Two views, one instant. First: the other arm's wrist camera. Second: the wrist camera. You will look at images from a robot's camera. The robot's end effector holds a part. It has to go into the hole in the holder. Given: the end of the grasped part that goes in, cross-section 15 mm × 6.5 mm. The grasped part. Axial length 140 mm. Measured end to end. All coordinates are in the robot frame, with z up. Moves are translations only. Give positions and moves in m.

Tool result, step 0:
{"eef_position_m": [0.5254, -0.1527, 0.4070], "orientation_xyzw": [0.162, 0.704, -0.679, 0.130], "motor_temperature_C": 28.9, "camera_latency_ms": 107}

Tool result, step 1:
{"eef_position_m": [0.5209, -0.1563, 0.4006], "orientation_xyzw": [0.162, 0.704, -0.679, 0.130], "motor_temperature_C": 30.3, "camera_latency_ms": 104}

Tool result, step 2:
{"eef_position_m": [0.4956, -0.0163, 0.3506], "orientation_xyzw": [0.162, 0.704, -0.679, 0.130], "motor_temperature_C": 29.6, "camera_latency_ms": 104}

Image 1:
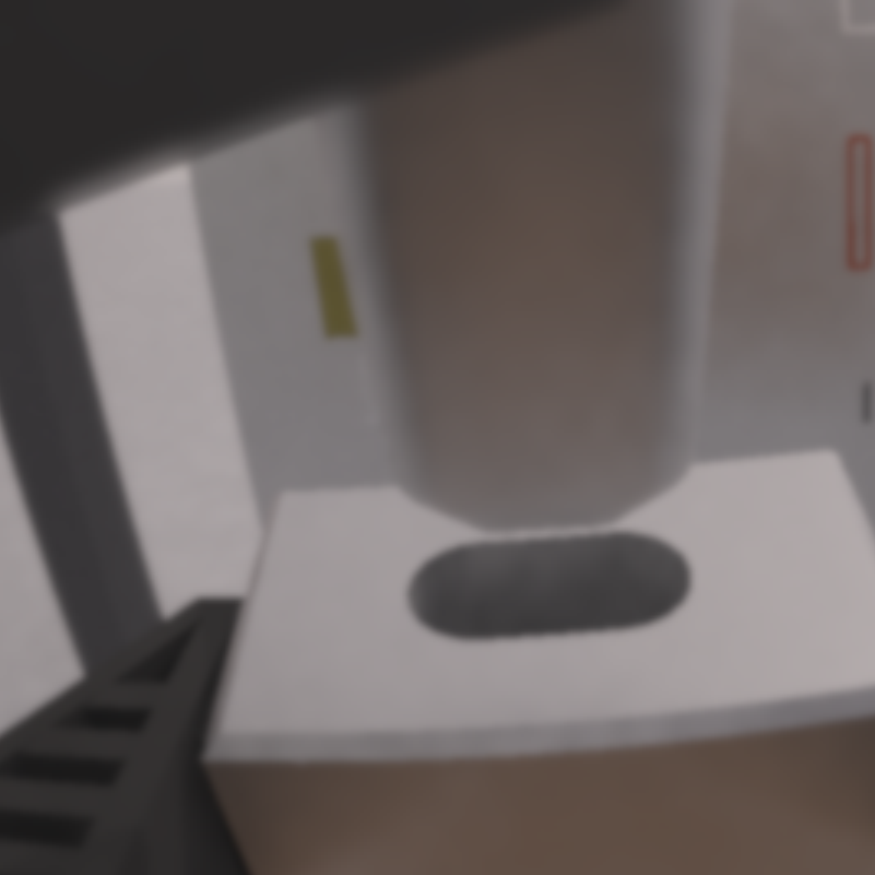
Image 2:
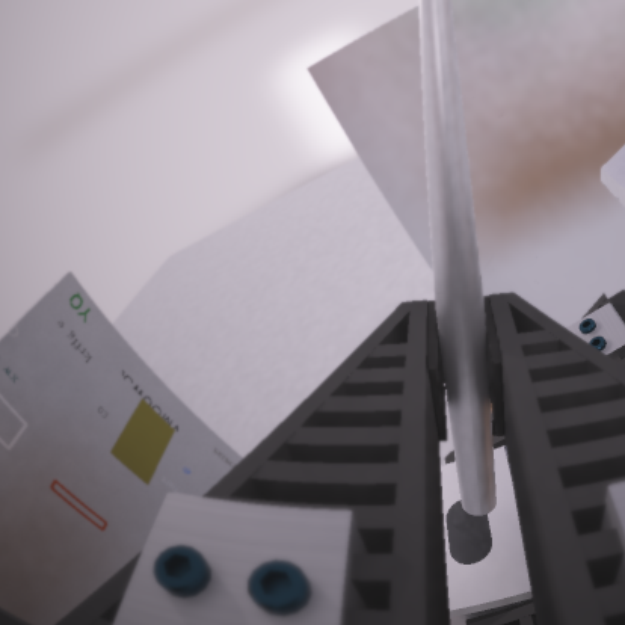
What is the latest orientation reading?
[0.162, 0.704, -0.679, 0.130]
